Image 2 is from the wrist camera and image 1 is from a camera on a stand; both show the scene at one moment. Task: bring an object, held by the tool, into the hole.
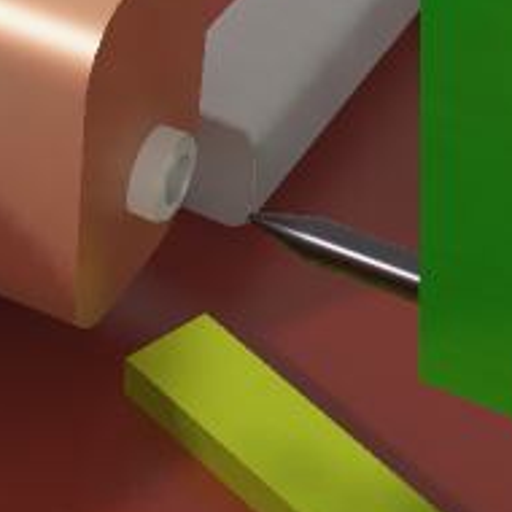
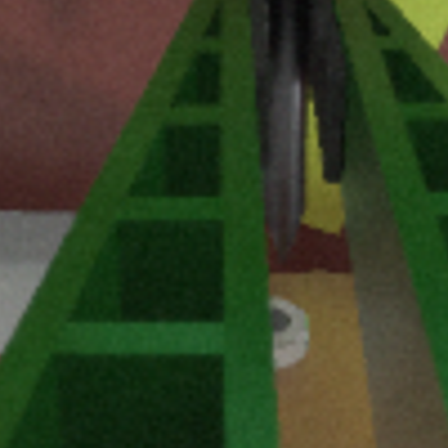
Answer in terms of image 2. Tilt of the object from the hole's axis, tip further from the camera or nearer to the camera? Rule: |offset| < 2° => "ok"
ok

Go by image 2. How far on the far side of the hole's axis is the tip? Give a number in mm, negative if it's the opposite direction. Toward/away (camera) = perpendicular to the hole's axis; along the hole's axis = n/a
-0.5
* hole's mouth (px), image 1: (177,180)
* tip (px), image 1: (249,215)
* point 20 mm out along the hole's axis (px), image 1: (344,242)
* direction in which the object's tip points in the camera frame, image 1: [-0.89, -0.34, 0.31]
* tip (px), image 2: (283,260)
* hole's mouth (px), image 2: (266,320)
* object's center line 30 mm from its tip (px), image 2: (287,32)
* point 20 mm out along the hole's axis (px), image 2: (268,184)
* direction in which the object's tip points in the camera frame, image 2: [0.01, 0.93, 0.36]
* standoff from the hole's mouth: 9.5 mm
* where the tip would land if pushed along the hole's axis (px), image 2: (281,323)
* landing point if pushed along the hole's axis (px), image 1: (170,185)
